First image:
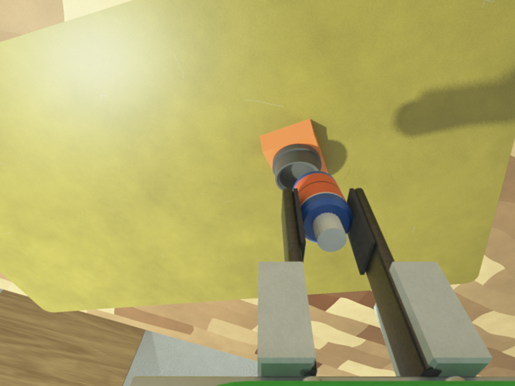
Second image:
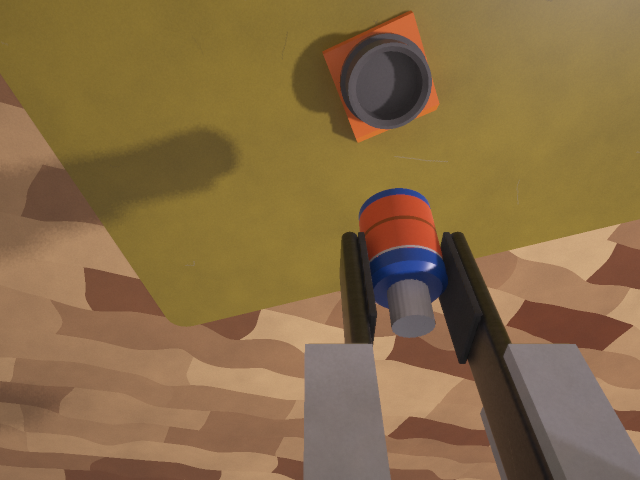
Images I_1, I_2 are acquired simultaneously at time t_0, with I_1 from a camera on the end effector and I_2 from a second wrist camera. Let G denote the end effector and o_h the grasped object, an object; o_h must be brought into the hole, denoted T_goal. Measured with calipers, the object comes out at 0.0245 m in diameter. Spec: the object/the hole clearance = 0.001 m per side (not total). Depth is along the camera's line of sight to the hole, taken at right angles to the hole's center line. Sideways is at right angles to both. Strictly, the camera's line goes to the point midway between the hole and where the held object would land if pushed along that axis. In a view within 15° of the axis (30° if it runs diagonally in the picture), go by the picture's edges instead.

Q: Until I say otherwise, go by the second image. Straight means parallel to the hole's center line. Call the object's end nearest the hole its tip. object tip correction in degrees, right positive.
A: -11
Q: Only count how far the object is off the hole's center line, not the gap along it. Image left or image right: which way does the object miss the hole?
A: Image left
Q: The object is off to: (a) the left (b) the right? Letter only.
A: a
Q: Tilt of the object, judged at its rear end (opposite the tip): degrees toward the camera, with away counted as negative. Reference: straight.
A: -16°
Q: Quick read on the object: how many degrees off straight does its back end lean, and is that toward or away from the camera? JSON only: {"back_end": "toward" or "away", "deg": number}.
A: {"back_end": "away", "deg": 16}
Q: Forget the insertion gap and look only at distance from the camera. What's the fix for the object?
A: Move it toward the camera.
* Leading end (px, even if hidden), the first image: (314, 190)
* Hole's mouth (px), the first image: (297, 179)
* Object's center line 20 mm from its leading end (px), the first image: (320, 208)
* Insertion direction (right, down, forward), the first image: [0.02, -0.73, 0.69]
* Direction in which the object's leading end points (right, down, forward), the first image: [0.00, -0.46, 0.89]
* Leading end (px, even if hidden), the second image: (393, 210)
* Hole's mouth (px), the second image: (389, 87)
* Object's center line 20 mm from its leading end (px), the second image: (401, 254)
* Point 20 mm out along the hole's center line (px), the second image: (399, 98)
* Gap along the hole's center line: 43 mm
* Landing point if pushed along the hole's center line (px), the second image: (375, 167)
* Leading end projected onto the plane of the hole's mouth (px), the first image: (307, 142)
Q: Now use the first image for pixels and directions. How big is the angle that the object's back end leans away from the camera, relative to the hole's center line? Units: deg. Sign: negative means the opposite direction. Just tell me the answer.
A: -19
